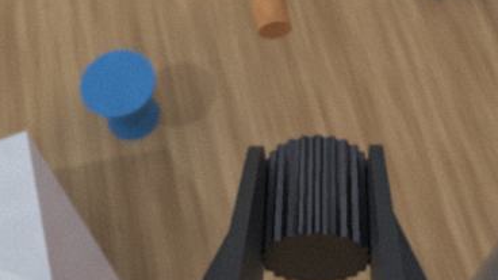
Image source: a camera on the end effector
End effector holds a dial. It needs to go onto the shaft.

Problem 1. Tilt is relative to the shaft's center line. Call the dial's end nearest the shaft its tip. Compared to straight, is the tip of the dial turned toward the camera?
No
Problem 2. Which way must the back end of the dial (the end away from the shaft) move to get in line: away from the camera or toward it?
Away from the camera
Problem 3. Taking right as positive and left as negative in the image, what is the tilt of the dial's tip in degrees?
10.1°
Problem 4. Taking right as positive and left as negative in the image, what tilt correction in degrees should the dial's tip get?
-10.1°
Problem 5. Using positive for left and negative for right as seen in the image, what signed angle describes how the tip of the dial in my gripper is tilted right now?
-10.1°
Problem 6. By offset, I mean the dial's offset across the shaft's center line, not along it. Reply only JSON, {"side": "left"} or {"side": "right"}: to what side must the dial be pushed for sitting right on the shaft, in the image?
{"side": "left"}
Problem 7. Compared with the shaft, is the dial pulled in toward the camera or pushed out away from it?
Pushed out
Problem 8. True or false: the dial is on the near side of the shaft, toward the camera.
False
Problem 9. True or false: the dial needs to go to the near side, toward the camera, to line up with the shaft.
True
